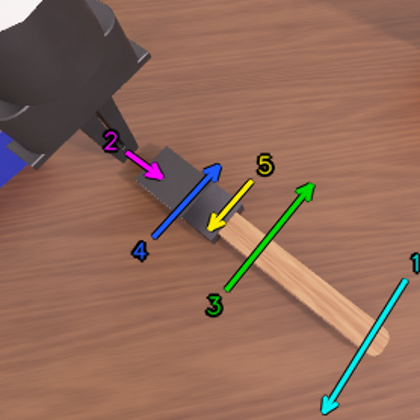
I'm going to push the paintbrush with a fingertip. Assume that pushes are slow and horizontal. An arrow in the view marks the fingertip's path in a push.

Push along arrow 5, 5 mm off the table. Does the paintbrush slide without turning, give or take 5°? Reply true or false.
false
